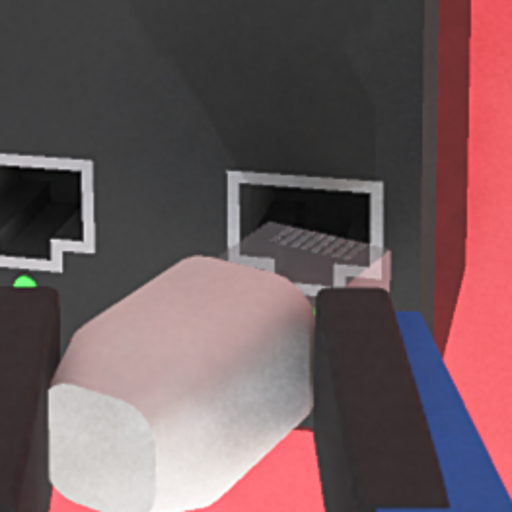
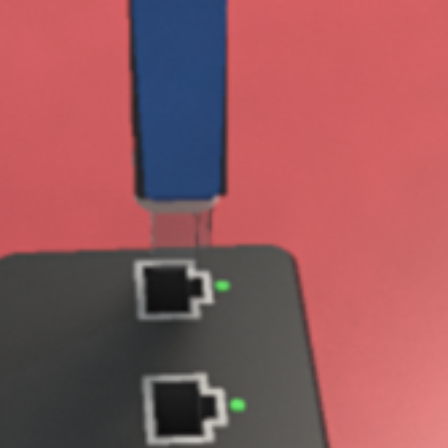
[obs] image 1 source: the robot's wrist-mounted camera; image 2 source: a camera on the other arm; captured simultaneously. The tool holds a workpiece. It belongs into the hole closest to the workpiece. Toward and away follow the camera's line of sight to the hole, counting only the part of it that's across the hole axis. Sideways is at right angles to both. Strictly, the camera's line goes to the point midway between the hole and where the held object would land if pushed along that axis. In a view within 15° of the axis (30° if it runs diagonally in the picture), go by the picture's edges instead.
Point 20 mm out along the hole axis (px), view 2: [167, 183]
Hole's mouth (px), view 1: [304, 224]
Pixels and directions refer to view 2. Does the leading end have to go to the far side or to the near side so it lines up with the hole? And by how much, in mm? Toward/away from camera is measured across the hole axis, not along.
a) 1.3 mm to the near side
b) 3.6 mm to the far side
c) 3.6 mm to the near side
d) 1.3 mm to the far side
c
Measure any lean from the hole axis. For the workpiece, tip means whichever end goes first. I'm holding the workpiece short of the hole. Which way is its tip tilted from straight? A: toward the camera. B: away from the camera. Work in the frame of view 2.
B
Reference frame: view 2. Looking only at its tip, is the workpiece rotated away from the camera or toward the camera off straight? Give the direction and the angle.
Away from the camera, 16.4°
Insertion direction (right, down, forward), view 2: [-0.02, 0.79, 0.61]
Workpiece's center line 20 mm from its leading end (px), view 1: [210, 363]
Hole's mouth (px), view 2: [166, 289]
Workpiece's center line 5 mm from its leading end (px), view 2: [174, 219]
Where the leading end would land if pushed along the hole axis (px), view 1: [342, 240]
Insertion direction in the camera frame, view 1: [0.26, -0.20, 0.94]
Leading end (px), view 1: [329, 270]
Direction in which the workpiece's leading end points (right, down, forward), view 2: [-0.05, 0.59, 0.81]
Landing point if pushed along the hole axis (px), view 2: [173, 274]
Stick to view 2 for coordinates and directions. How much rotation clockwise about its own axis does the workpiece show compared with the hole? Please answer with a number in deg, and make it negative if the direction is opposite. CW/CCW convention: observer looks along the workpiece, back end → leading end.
1.1
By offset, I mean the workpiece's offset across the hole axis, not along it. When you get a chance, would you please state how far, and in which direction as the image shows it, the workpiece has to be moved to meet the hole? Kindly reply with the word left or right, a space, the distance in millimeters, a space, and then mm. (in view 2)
left 1.0 mm
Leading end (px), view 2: [173, 239]
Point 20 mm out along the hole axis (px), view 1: [255, 316]
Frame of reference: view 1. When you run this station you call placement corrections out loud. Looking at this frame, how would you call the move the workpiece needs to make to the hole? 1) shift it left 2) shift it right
1
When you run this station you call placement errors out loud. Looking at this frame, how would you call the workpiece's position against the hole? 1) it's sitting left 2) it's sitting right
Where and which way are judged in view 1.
2
